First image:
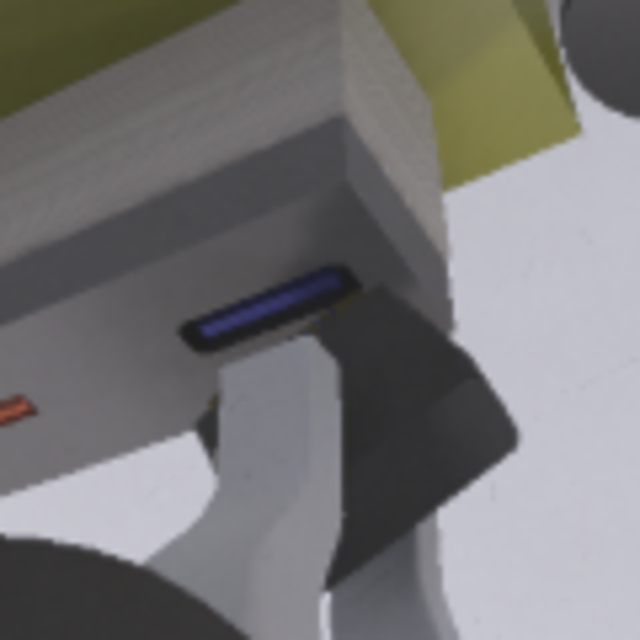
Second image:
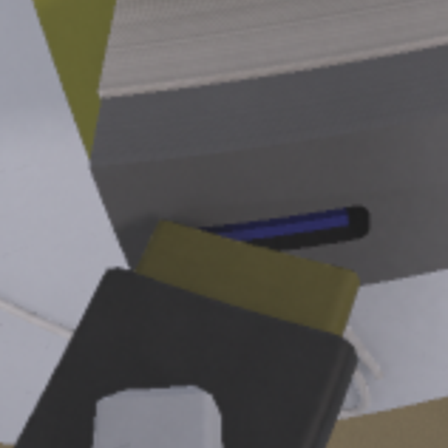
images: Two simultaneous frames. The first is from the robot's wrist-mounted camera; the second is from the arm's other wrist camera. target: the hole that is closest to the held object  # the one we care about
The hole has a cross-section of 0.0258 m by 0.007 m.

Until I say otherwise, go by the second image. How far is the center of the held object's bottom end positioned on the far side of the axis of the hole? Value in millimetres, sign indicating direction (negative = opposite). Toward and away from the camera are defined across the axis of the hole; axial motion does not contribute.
-4
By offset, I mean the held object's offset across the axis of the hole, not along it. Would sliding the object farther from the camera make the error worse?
No
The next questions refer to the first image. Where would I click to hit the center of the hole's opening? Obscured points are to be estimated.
x=268, y=310
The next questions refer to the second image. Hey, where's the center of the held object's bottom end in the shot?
x=257, y=253
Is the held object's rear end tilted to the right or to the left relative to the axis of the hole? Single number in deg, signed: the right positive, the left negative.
-24
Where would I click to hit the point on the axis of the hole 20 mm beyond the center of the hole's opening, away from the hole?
x=281, y=368
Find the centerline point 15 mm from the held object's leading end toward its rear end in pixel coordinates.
x=208, y=367
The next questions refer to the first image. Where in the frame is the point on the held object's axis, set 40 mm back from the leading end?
x=388, y=484
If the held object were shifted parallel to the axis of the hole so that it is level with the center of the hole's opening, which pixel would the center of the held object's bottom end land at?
x=295, y=328
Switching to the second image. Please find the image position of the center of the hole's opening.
x=270, y=236
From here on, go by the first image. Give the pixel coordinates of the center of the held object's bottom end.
x=295, y=362
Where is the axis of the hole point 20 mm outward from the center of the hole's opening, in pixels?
x=266, y=429
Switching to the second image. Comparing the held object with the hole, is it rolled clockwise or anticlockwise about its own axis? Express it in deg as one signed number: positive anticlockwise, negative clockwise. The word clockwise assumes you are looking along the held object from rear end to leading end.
+1
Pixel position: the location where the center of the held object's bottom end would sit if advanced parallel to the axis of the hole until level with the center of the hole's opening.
x=254, y=215
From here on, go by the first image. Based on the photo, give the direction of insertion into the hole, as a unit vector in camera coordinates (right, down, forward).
[-0.02, -0.60, 0.80]
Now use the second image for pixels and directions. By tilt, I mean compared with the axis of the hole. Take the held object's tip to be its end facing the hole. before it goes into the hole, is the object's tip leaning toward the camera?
yes
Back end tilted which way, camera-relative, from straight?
Away from the camera.
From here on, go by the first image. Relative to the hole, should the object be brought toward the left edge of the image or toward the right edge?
It should be brought toward the left edge.
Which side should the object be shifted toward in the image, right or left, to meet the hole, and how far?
Left, 4 mm
